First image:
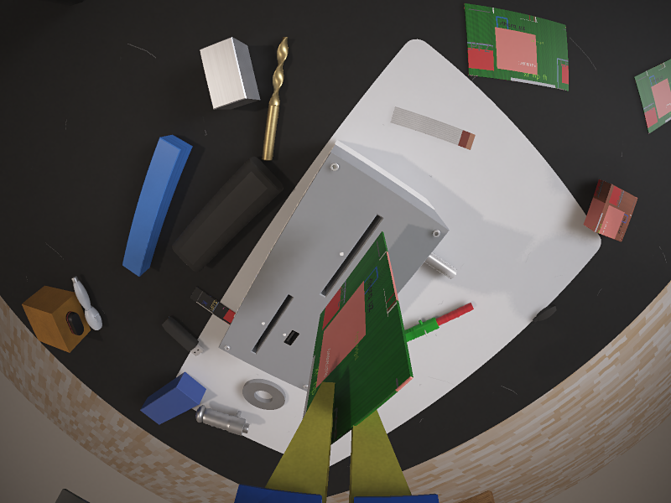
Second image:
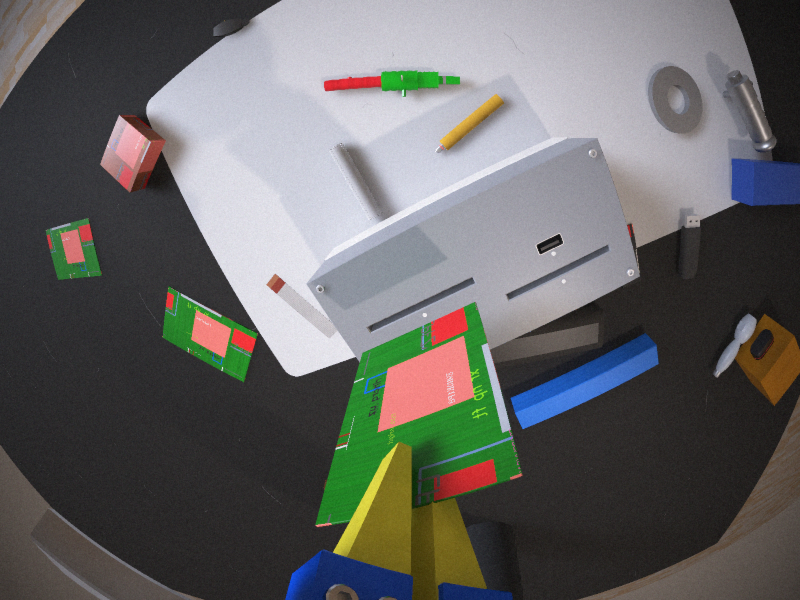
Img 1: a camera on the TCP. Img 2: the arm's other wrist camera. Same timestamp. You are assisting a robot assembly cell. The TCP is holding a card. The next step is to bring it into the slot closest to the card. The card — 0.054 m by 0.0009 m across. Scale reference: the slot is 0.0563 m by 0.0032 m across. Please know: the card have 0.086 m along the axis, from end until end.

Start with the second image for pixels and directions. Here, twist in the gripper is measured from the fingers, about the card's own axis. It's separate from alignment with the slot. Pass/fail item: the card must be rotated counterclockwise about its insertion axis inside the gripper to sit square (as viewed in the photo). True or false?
True
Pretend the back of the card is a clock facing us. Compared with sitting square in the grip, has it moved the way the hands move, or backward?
It has moved the way the hands move, 31°.
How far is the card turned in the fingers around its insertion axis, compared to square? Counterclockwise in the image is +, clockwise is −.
-31°
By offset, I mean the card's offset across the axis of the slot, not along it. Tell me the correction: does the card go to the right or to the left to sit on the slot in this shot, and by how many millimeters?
To the right, 0.9 millimeters
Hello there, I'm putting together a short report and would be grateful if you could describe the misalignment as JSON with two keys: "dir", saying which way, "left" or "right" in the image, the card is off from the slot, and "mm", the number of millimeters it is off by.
{"dir": "left", "mm": 0.9}
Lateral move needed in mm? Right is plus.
0.9 mm
